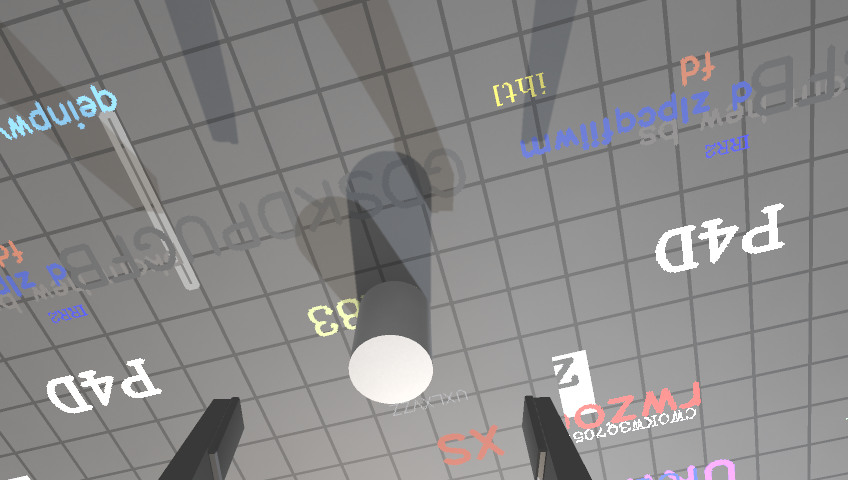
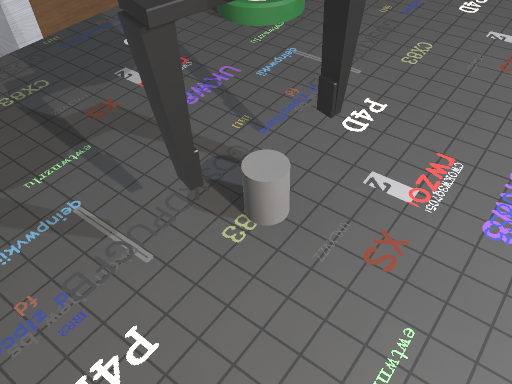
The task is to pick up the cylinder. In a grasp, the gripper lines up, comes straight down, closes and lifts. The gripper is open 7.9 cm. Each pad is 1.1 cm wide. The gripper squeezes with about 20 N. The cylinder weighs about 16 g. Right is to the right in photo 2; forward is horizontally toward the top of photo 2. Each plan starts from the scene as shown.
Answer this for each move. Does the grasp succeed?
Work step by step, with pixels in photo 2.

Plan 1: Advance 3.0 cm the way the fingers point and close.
Open fingertips: (205, 222) and (319, 157)
Their height above the table: 1.9 cm
Way in: clear.
The fingers overlap it by 1.4 cm from their tips.
Width at the pads: 2.5 cm
Once gripped, the pads press on it head-on.
Weight: about 16 g
Center of mass: (266, 187), 0.2 cm horizontally from the middle of where it's gripped
The pads can hold that.
Answer: Yes.

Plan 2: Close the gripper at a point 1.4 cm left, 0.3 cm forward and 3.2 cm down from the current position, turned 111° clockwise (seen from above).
Open fingertips: (225, 144) and (262, 240)
Their height above the table: 1.7 cm
Way in: clear.
The fingers overlap it by 1.6 cm from their tips.
They meet a corner or a slope.
That's too steep for friction to hold.
Answer: No.

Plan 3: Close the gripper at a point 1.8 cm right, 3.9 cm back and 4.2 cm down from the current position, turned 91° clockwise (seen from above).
Open fingertips: (257, 213) and (363, 314)
Their height above the table: 0.7 cm
Way in: a finger hits the cylinder at (262, 174).
Answer: No.

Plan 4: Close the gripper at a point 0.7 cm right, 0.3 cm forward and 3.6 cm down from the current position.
Open fingertips: (219, 226) and (329, 162)
Their height above the table: 1.3 cm
Way in: clear.
The fingers overlap it by 2.1 cm from their tips.
Width at the pads: 2.5 cm
Once gripped, the pads press on it head-on.
Weight: about 16 g
Center of mass: (266, 187), 0.4 cm horizontally from the middle of where it's gripped
The pads can hold that.
Answer: Yes.

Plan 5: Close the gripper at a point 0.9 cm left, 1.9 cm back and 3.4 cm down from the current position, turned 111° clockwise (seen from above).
Open fingertips: (231, 171) and (274, 281)
Their height above the table: 1.5 cm
Way in: clear.
The fingers overlap it by 1.8 cm from their tips.
They only catch its edge, so the first finger pushes it aside.
Answer: No.

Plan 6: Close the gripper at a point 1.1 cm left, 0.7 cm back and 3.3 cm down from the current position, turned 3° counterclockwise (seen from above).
Open fingertips: (184, 239) and (298, 167)
Their height above the table: 1.7 cm
Way in: clear.
The fingers overlap it by 1.7 cm from their tips.
Width at the pads: 2.5 cm
Once gripped, the pads press on it head-on.
Weight: about 16 g
Center of mass: (266, 187), 0.0 cm horizontally from the middle of where it's gripped
The pads can hold that.
Answer: Yes.
